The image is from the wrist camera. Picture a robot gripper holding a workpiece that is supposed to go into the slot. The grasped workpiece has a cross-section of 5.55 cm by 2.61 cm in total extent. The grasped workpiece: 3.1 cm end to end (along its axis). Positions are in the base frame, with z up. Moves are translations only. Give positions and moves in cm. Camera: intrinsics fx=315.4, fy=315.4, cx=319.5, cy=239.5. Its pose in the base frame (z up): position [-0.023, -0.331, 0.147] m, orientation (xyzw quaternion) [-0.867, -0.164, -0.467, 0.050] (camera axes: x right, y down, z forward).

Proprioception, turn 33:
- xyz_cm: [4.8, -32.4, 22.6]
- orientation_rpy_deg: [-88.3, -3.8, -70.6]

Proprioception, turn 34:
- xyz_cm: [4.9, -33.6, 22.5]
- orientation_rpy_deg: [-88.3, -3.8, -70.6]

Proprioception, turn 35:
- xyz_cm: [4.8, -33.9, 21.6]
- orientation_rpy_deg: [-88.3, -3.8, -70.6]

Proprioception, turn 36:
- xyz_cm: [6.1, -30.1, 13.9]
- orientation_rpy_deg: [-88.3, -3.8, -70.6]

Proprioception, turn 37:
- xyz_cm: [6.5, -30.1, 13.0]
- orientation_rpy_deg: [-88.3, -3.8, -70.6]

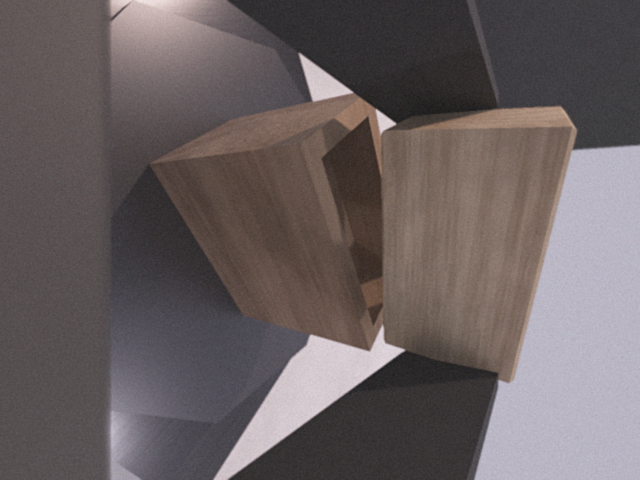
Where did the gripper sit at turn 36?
[6.1, -30.1, 13.9]
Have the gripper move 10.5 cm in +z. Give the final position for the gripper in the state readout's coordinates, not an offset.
[6.5, -30.1, 23.5]
